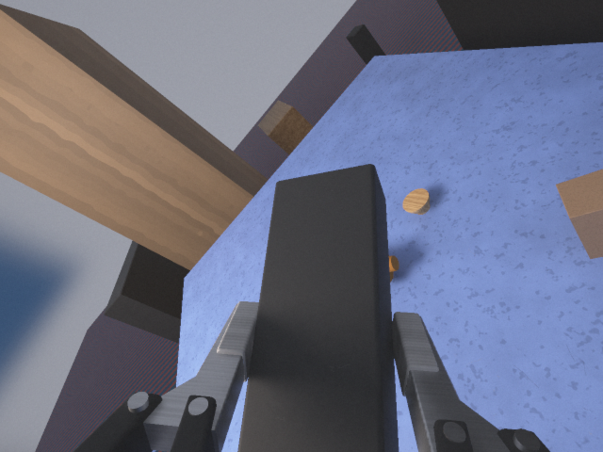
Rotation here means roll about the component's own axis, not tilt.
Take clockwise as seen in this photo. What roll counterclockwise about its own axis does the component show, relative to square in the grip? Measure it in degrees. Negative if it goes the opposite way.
+19
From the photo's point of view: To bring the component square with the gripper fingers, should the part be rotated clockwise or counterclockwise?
clockwise
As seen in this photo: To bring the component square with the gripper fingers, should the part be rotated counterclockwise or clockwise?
clockwise
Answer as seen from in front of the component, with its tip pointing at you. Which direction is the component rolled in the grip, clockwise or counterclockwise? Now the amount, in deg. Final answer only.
clockwise, 19 degrees
